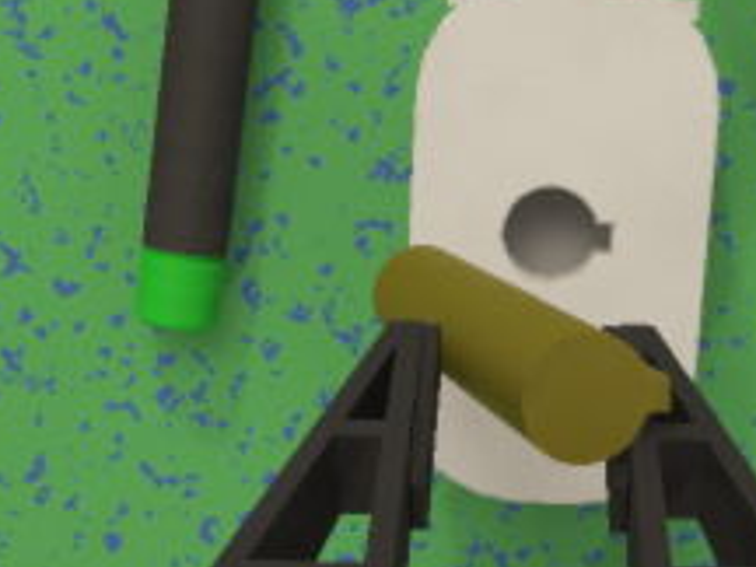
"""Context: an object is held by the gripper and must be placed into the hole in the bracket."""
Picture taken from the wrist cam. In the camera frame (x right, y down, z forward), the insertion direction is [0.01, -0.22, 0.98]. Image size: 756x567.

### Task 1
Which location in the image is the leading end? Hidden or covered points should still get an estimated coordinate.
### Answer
(421, 294)
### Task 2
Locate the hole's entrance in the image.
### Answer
(550, 235)
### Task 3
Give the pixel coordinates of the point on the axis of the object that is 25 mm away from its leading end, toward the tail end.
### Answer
(480, 331)
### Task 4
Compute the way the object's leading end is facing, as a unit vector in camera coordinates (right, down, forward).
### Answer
[-0.32, -0.21, 0.92]
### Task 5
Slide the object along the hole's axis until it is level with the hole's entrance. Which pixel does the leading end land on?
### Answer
(433, 262)
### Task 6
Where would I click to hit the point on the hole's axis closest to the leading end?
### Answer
(554, 264)
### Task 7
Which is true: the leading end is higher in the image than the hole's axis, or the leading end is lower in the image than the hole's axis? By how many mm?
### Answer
3.9 mm lower
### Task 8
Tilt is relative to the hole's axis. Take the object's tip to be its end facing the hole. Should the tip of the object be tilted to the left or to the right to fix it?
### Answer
The tip should be tilted to the right.
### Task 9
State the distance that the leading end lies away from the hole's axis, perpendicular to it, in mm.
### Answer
17.1
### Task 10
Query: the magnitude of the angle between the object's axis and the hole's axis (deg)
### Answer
19
